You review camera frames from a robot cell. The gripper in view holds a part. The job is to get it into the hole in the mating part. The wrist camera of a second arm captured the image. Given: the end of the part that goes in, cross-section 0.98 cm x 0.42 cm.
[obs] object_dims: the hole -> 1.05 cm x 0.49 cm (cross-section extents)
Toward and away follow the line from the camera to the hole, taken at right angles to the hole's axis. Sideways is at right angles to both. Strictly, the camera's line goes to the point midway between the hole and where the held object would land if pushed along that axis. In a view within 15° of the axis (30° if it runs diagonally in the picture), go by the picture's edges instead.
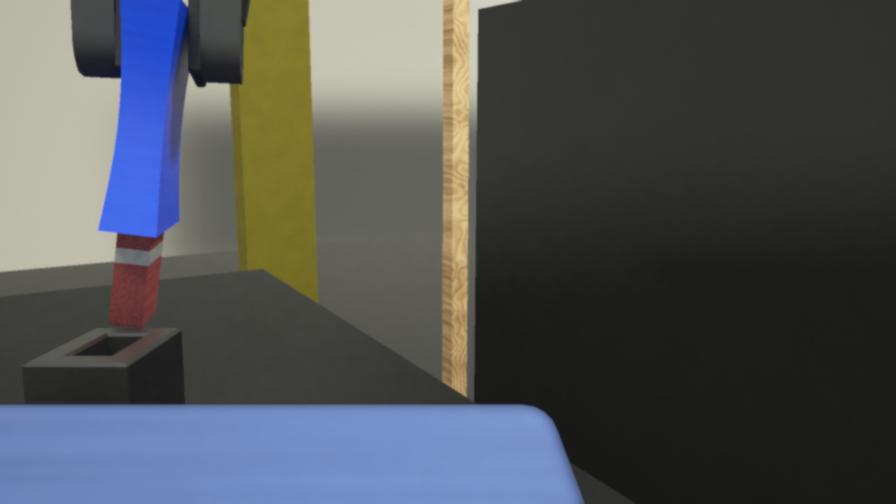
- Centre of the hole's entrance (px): x=109, y=343
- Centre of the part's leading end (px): x=133, y=318
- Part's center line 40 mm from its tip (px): x=162, y=23
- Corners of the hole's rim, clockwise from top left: x=67, y=355, x=108, y=333, x=146, y=333, x=110, y=355
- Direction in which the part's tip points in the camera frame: [-0.15, 0.98, 0.13]
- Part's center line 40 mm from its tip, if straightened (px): x=116, y=19
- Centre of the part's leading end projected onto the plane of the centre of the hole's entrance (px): x=133, y=322
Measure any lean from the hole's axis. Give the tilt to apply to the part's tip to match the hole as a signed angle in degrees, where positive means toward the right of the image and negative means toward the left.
+8°
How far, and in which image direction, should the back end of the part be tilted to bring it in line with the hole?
8° to the left
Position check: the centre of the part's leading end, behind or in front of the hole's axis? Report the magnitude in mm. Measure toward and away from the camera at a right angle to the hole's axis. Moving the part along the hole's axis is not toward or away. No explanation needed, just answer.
Behind, 11.6 mm
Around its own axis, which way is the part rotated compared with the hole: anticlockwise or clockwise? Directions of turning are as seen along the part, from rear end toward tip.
Anticlockwise
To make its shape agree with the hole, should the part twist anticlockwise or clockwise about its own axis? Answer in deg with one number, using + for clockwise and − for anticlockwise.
11
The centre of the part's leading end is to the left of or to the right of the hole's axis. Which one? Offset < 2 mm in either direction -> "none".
Right
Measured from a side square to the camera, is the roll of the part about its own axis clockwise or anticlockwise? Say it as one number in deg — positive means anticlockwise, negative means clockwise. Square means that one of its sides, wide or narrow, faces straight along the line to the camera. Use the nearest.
-10
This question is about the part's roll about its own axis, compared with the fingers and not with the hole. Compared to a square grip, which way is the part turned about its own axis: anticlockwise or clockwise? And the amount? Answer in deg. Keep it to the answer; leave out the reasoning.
Clockwise, 1°
